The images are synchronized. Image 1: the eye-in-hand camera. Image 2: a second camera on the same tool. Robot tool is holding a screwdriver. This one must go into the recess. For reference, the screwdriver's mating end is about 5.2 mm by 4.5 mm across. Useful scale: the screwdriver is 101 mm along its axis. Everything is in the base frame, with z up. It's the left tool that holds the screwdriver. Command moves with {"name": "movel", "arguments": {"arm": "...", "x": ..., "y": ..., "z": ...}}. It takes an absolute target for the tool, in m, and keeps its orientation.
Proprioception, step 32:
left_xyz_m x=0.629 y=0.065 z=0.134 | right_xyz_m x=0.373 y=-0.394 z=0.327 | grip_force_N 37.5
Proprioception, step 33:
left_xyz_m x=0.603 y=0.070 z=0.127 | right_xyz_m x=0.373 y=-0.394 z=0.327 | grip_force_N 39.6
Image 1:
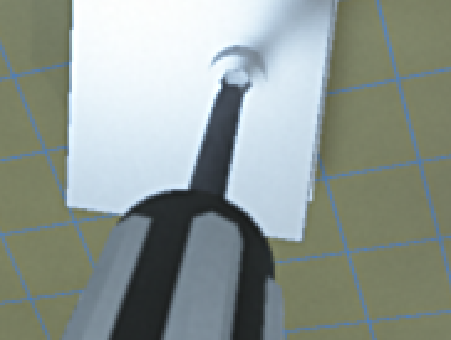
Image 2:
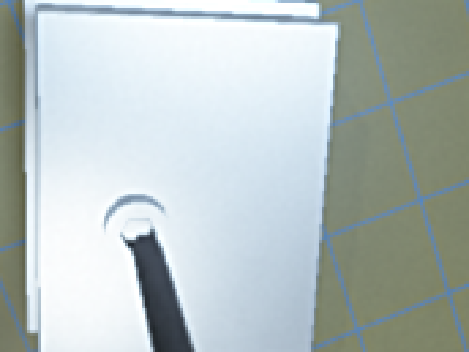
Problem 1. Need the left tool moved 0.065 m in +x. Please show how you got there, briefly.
Now at x=0.603 y=0.070 z=0.127
Move by x=0.065 y=0.000 z=0.000
x: 0.603 + 0.065 = 0.668
y: 0.070 + 0.000 = 0.070
z: 0.127 + 0.000 = 0.127
=> {"name": "movel", "arguments": {"arm": "left", "x": 0.668, "y": 0.070, "z": 0.127}}

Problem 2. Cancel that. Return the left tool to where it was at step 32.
{"name": "movel", "arguments": {"arm": "left", "x": 0.629, "y": 0.065, "z": 0.134}}

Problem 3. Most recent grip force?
39.6 N
